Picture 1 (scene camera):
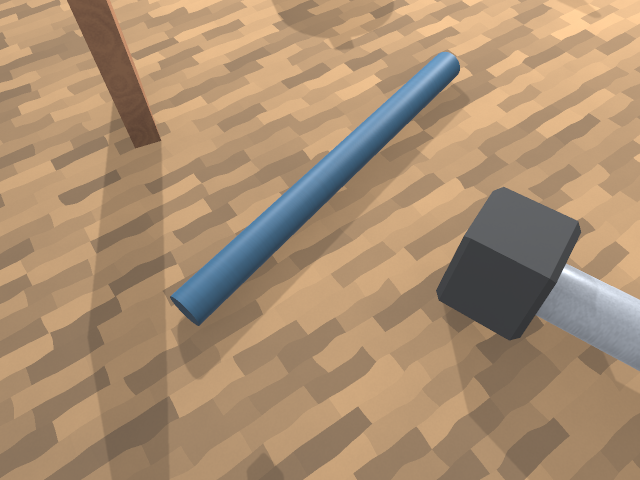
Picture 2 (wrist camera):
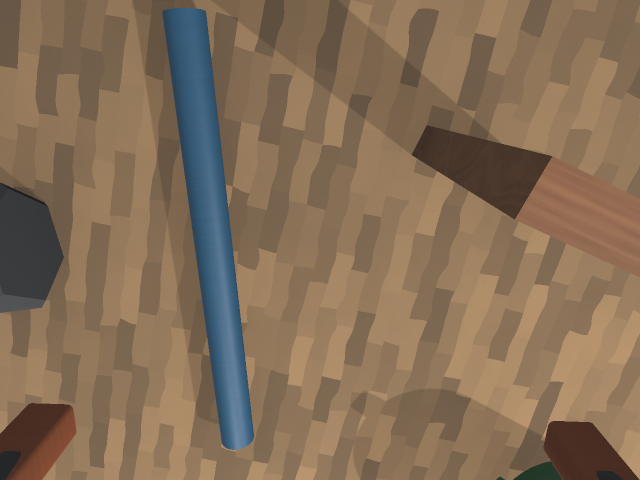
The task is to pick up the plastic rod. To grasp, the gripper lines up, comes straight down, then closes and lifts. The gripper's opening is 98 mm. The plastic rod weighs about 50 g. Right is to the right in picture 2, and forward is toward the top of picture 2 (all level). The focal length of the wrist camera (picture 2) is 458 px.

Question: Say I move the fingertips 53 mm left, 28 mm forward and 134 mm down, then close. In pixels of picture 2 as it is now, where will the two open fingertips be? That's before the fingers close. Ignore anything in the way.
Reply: [101, 179] and [309, 186]

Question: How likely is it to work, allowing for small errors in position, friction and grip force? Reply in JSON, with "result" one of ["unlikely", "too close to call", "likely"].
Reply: {"result": "likely"}

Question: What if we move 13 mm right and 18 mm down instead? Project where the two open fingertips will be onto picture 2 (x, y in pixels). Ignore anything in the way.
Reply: [164, 370] and [562, 384]

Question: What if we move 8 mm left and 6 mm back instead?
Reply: [40, 442] and [500, 458]

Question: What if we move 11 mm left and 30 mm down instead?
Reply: [92, 345] and [454, 358]
